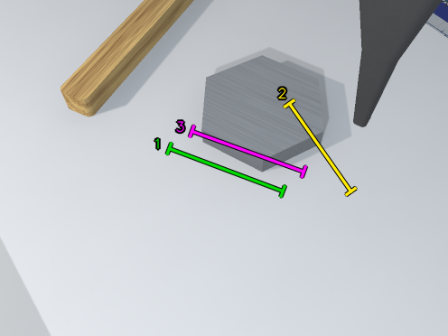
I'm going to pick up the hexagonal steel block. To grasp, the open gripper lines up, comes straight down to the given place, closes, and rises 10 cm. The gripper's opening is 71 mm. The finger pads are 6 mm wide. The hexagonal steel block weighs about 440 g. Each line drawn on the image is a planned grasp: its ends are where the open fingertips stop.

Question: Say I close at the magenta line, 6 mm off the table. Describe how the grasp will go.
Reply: It slips out of the fingers as they lift.
